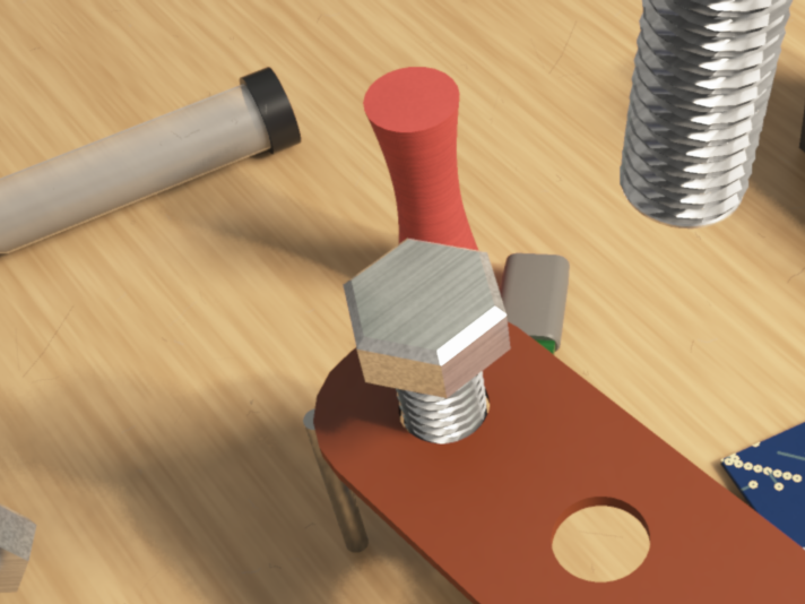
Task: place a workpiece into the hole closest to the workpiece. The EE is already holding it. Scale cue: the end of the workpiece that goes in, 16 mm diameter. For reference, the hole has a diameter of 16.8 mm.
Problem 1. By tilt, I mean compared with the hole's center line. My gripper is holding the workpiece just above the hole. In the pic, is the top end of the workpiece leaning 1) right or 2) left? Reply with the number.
1
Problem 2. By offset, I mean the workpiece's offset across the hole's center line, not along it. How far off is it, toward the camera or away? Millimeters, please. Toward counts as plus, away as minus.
-5.2 mm
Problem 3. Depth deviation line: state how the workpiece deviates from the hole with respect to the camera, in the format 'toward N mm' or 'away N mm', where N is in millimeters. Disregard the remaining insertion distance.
away 5.2 mm
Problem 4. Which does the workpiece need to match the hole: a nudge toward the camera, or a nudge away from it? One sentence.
It needs a nudge toward the camera.
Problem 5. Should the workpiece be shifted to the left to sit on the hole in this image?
Yes
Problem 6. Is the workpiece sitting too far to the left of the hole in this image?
No
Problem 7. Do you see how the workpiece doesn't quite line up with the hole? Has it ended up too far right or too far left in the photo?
It's ended up too far right.
